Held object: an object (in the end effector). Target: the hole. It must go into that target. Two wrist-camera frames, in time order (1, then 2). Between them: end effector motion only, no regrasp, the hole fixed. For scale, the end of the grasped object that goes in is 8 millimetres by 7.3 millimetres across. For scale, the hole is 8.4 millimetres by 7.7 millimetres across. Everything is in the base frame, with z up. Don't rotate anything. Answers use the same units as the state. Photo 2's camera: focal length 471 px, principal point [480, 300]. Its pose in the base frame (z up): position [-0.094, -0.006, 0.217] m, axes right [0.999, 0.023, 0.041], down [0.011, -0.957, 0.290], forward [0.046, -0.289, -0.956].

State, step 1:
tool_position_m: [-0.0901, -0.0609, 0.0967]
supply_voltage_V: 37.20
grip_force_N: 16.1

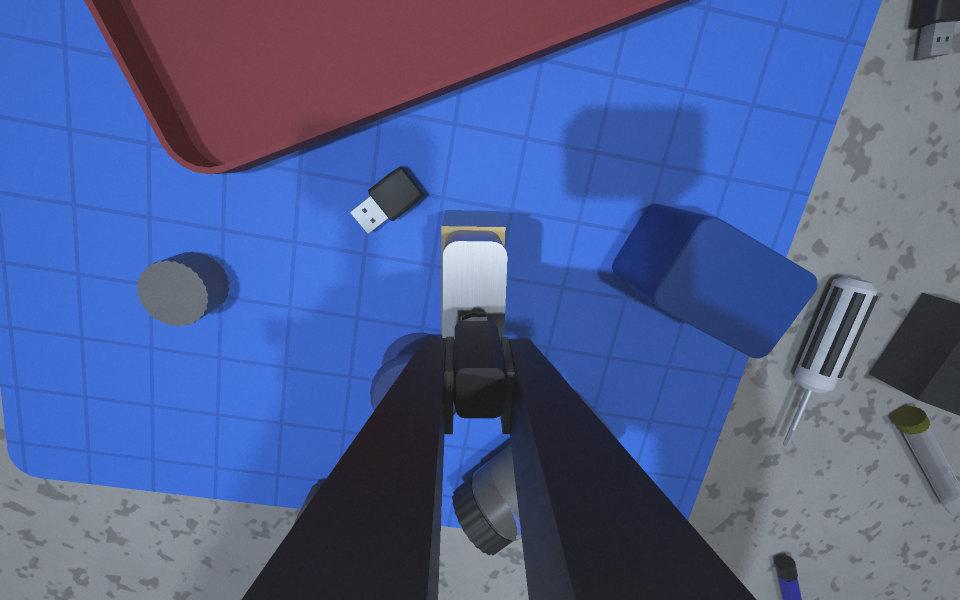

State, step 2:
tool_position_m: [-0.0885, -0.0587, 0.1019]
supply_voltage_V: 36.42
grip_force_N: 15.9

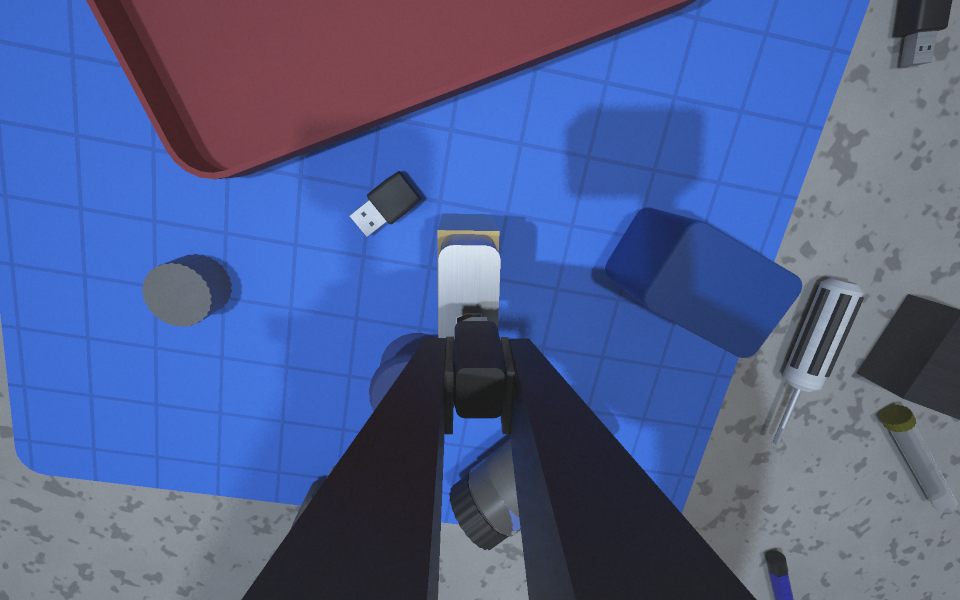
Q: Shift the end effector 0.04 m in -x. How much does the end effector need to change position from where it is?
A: [-0.0400, 0.0000, 0.0000]

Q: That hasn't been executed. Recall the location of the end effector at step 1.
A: [-0.0901, -0.0609, 0.0967]

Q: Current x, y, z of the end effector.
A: [-0.0885, -0.0587, 0.1019]
